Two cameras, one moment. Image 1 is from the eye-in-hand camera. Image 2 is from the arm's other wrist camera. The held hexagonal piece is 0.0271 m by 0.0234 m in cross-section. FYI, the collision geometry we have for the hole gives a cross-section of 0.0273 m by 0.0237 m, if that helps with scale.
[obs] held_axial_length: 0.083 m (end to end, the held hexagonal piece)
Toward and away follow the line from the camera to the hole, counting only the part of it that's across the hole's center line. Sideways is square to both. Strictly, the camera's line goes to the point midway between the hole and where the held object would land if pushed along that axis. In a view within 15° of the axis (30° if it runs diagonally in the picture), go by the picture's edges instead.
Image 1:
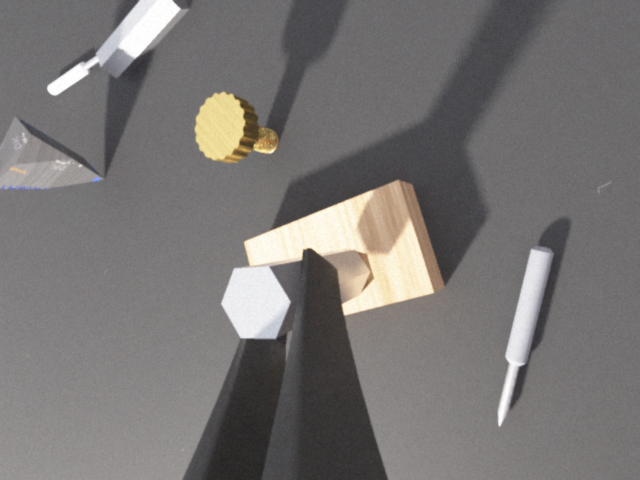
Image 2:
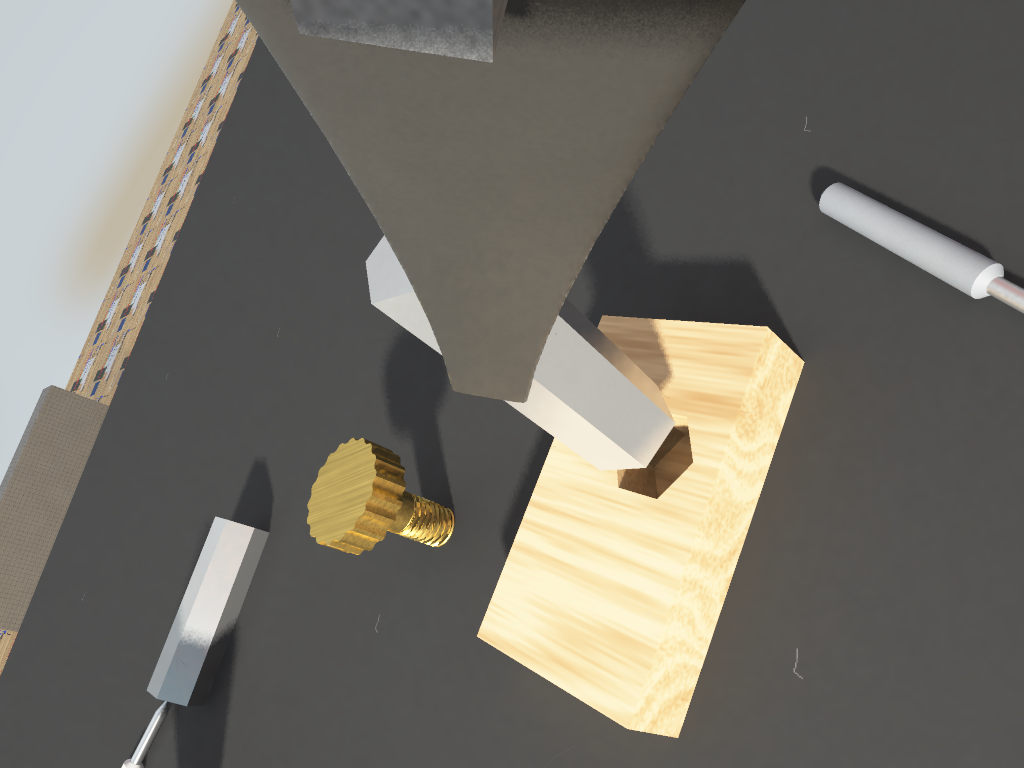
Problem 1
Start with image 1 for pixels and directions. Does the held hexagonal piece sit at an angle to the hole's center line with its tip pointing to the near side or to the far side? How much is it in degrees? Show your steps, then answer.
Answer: If it were straight, the held hexagonal piece would be seen about 27° from end-on
It's seen about 22° from end-on
Its rear end leans 27 - 22 = 5° to the near side, so its tip points to the far side
So: 5° to the far side
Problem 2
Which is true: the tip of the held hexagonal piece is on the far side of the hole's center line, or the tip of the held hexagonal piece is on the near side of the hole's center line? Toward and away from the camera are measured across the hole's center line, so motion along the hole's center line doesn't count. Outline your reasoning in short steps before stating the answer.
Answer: Image 1: tip at (345, 272), hole at (351, 272)
Image 2: tip at (628, 427), hole at (652, 452)
Let g be the gap along the axis, d the offset away from image 1's camera, and s the offset downward in image 1
s ≈ -0.1 mm
In image 1 it looks 3.3 mm out along the axis: 0.44 g + 0.9 d = 3.3
In image 2 it looks 8.4 mm out along the axis: 0.63 g - 0.11 d - 0.77 s = 8.4
Solving: g = 12.8 mm, d = -2.6 mm
So: Near side
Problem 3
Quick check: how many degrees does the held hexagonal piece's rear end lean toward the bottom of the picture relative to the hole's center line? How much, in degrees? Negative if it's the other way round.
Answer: 3
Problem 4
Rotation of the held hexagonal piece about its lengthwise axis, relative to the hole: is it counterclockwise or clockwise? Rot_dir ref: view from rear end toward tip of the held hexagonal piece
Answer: Counterclockwise
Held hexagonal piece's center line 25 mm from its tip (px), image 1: (325, 279)
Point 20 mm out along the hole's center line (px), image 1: (334, 275)
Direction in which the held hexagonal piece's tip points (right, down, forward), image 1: [0.41, -0.05, 0.91]
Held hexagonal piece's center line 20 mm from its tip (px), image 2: (588, 393)
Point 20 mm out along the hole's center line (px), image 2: (608, 426)
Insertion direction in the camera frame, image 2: [0.67, 0.39, 0.63]
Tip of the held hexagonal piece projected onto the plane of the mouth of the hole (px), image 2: (655, 444)
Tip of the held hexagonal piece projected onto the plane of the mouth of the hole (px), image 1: (355, 270)
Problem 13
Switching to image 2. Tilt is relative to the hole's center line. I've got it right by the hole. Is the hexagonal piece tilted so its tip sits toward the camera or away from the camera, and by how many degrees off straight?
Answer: Tip away from the camera, 2°
